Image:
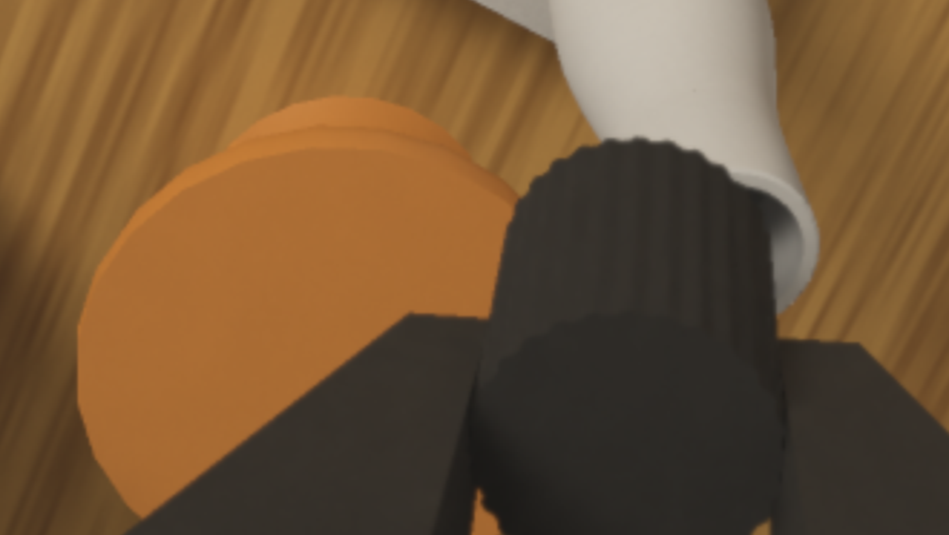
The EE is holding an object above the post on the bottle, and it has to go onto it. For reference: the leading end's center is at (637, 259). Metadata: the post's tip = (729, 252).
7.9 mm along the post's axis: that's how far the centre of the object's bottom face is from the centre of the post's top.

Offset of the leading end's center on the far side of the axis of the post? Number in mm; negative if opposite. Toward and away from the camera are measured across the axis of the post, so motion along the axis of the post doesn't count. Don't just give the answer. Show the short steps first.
Leading end at (637, 259), post at (729, 252)
Gap along the axis ≈ 7.9 mm
Pushed straight on, it lands at (626, 208)
Its miss has a component of 68.2 px toward the camera
Scale that way ≈ 11.07 px/mm
Offset = 68.2 / 11.07 = 6.2 mm
Answer: -6.2

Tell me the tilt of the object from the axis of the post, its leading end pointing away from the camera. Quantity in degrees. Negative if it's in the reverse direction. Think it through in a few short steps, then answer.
Leading end at (637, 259)
20 mm back along its center line: (628, 409)
If it were straight, that would be at (669, 415)
The difference has a component of 14.3 px toward the camera
At about 12.99 px/mm, that's 14.3 / 12.99 = 1.1 mm
Its tail end leans asin(1.1 / 20) = 3° that way, so its leading end points away from the camera
Answer: 3

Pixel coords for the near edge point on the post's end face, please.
(709, 172)

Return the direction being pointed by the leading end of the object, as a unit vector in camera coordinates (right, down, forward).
[0.05, -0.29, 0.96]
